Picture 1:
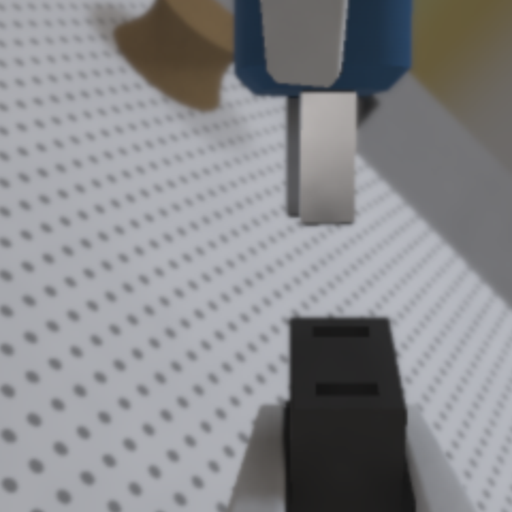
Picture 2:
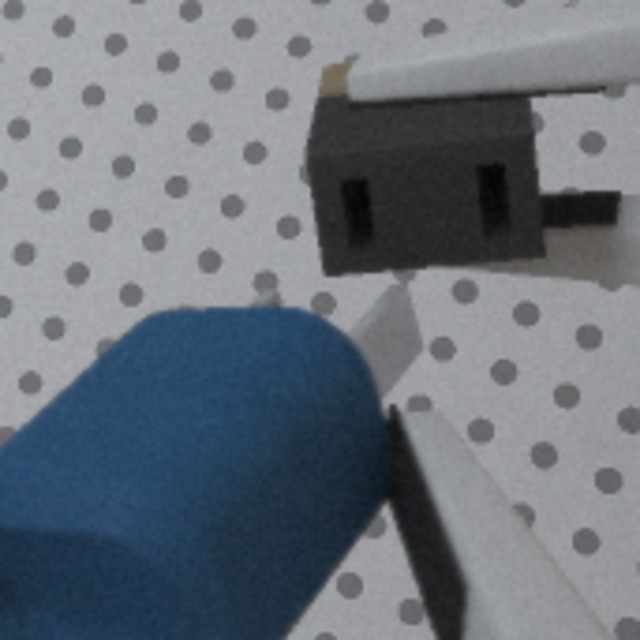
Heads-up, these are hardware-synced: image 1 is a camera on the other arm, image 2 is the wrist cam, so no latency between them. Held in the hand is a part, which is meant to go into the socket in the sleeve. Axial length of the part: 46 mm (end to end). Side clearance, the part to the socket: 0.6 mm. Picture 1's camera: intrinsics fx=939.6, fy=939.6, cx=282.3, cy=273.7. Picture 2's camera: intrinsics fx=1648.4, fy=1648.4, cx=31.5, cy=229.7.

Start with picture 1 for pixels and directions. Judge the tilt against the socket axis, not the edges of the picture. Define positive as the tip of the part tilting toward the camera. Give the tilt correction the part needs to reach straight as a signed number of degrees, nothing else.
-21
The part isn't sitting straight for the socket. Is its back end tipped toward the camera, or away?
Away
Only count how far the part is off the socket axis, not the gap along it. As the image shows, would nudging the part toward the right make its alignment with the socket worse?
No
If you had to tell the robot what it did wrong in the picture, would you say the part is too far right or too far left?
I'd say it's too far left.
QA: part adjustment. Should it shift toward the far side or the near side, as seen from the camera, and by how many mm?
Near side, 7.0 mm
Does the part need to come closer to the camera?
Yes.
